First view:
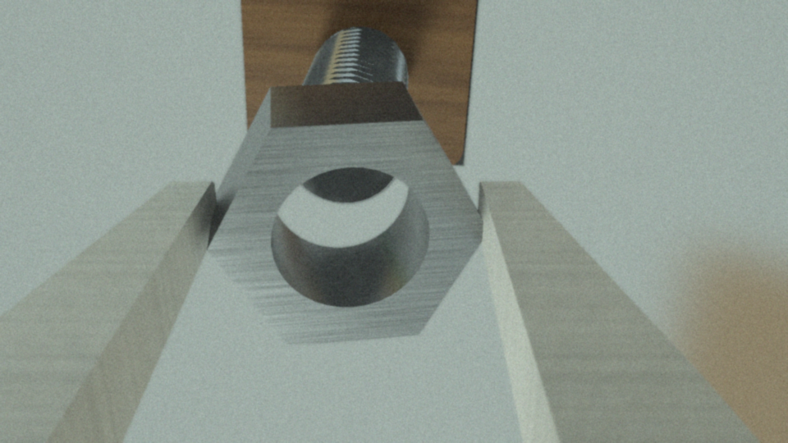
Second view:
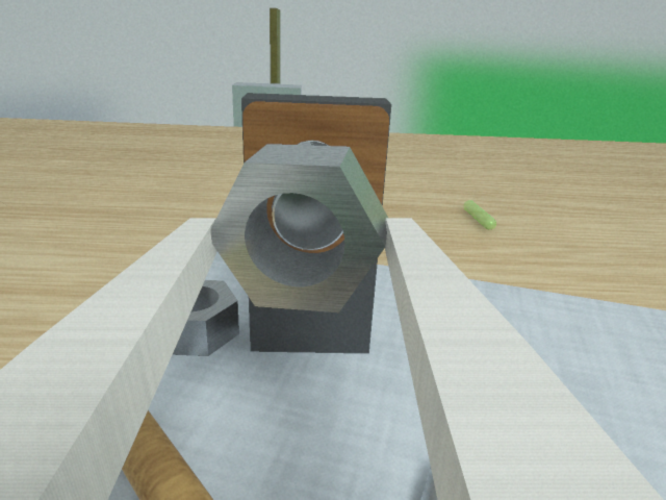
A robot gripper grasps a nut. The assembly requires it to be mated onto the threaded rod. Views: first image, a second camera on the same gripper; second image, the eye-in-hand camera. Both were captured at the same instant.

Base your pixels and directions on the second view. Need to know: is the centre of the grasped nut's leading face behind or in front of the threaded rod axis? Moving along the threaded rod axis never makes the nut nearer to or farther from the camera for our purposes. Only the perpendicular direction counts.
In front

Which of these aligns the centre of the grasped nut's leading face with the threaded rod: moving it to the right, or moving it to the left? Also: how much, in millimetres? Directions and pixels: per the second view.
0 mm

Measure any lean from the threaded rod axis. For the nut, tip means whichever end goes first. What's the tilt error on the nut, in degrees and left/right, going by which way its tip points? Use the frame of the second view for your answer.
9.7° right

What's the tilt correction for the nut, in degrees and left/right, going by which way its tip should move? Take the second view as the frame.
9.7° left
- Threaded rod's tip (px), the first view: [343, 150]
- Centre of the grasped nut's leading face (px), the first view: [340, 186]
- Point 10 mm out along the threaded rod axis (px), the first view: [338, 171]
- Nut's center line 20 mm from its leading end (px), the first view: [351, 239]
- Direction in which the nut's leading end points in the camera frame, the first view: [-0.14, -0.46, 0.88]
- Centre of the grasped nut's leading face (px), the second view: [309, 213]
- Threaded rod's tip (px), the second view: [310, 216]
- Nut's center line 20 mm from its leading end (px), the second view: [294, 241]
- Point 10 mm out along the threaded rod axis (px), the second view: [309, 228]
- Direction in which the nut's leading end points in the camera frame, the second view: [0.14, -0.40, 0.90]
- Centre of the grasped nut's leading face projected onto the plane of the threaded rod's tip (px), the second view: [310, 203]
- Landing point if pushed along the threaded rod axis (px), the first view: [344, 169]
